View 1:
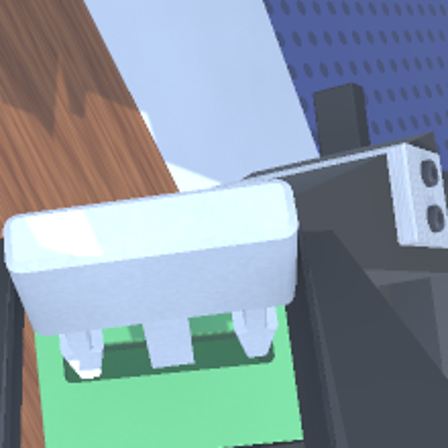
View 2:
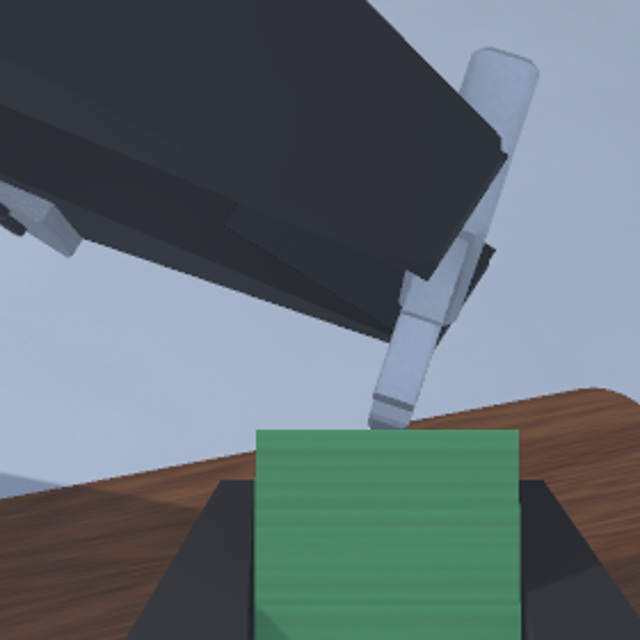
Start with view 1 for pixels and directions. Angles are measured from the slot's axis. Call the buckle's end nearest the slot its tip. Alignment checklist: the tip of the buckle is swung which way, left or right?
right
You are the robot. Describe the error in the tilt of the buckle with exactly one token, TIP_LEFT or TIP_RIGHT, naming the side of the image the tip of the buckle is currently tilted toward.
TIP_RIGHT
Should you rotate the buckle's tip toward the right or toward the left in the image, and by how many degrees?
Toward the left, 6°
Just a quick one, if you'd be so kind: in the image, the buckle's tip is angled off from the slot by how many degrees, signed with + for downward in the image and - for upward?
+18°
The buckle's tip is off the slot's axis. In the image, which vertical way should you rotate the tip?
Up
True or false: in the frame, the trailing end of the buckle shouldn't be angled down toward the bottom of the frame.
False
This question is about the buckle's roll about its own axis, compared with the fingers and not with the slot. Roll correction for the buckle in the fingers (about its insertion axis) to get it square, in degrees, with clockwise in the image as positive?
4°
